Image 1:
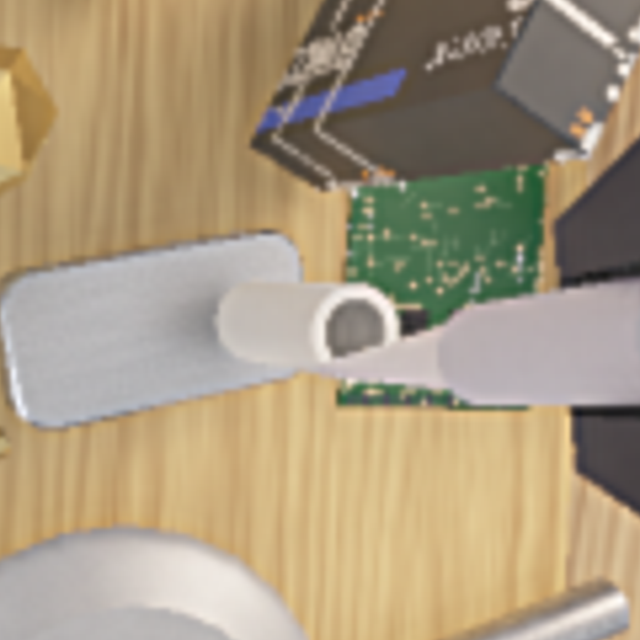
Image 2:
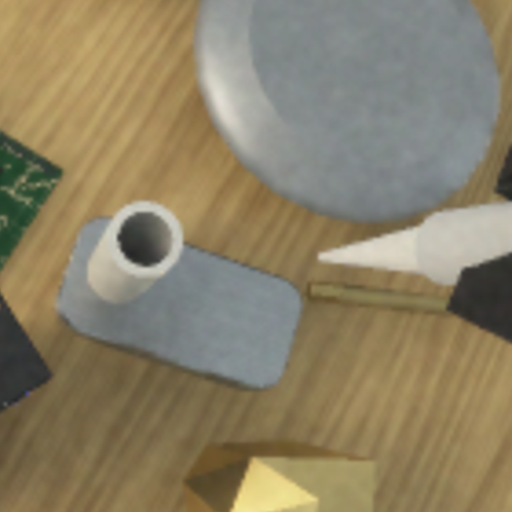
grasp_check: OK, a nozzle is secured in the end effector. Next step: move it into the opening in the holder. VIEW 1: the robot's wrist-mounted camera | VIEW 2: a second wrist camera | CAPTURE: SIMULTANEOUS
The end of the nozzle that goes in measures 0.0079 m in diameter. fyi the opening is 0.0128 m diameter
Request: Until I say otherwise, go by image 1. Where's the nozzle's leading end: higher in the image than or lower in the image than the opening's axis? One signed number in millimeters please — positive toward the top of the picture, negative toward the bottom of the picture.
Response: -6
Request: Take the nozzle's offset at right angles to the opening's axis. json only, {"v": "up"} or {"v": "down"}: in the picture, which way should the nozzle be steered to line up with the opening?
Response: {"v": "up"}
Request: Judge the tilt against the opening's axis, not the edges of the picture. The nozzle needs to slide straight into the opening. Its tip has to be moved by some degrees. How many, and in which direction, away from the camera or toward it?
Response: 6 degrees, toward the camera.
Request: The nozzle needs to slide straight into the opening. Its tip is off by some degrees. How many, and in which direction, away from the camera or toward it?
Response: 6 degrees, away from the camera.
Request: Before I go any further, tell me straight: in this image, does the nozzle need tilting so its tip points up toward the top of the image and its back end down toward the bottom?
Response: Yes
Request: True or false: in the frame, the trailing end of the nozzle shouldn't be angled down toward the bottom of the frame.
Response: False
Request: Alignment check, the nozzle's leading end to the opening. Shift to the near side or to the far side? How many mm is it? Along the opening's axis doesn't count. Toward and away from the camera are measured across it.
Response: far side, 28 mm
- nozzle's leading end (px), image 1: [321, 369]
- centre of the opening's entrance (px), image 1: [355, 332]
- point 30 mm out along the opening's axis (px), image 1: [443, 343]
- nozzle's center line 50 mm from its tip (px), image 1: [499, 353]
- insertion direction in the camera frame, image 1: [-0.36, -0.09, 0.93]
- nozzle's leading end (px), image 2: [322, 257]
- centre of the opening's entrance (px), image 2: [145, 238]
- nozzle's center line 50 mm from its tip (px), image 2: [459, 247]
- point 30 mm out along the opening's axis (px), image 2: [169, 209]
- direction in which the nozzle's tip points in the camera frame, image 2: [-0.26, 0.03, 0.96]
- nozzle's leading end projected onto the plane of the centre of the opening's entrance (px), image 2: [256, 290]
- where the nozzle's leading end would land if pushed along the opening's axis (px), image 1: [210, 348]
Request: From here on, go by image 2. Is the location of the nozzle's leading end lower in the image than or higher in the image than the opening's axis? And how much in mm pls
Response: lower, 11 mm
